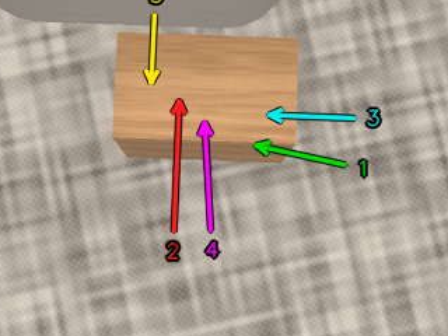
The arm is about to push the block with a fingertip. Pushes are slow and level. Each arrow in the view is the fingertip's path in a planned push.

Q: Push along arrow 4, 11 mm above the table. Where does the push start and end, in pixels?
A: From (210, 230) to (204, 123)

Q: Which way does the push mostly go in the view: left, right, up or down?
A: up

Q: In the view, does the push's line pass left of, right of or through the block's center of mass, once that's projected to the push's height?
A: Through it

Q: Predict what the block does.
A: It slides along with almost no turn.
